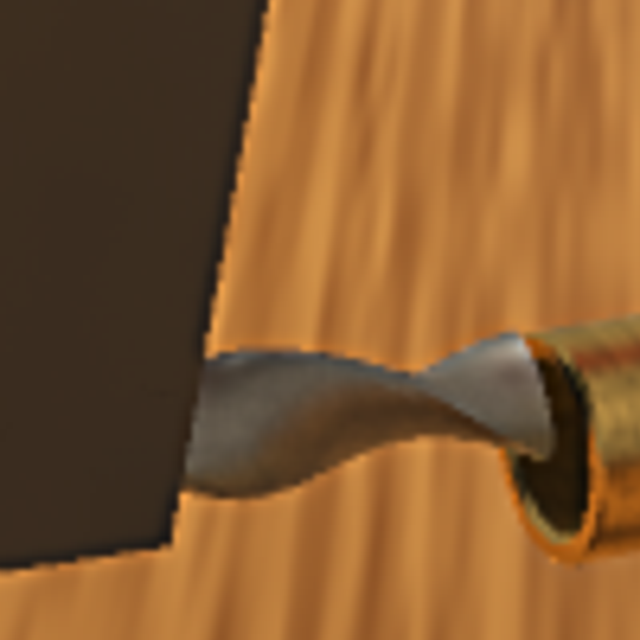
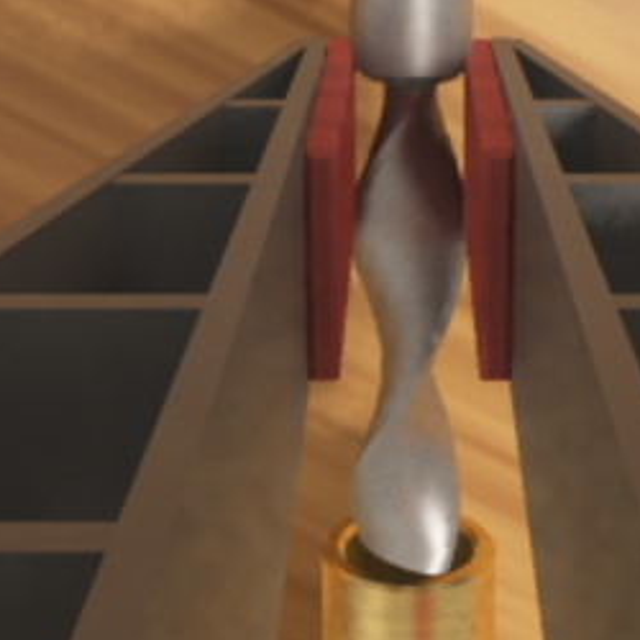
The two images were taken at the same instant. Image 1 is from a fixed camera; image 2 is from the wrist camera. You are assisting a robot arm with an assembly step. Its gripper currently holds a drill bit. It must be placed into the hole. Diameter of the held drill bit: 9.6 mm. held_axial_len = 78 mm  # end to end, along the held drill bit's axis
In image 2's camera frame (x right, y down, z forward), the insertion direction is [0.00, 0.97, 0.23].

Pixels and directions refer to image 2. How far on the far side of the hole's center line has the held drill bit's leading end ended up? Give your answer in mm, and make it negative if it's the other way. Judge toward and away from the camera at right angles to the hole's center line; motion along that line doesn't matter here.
-4
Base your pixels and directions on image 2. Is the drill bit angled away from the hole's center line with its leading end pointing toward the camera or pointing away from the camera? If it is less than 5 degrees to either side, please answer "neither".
neither
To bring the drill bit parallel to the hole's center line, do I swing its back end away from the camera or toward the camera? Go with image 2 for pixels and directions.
Away
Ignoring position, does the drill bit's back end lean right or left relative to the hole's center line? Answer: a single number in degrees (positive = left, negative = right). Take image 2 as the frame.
-1
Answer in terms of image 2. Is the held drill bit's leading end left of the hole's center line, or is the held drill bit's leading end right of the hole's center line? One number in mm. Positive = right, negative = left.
0
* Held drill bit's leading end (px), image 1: (529, 394)
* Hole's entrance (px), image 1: (546, 449)
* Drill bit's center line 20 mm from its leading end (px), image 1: (253, 424)
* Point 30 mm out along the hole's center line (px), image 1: (131, 527)
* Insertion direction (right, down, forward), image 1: [0.87, -0.07, 0.48]
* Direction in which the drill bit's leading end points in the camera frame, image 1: [0.88, -0.01, 0.48]
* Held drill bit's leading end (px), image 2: (403, 550)
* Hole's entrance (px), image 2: (408, 543)
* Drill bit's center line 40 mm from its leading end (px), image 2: (410, 106)
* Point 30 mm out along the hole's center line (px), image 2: (408, 221)
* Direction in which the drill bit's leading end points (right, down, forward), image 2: [-0.01, 0.96, 0.29]
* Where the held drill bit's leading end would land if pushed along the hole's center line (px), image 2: (403, 568)
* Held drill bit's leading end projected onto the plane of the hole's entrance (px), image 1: (551, 390)
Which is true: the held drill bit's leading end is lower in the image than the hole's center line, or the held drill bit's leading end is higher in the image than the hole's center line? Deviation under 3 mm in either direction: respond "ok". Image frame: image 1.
Higher
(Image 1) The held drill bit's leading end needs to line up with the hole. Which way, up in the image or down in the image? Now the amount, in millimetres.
Down, 4 mm
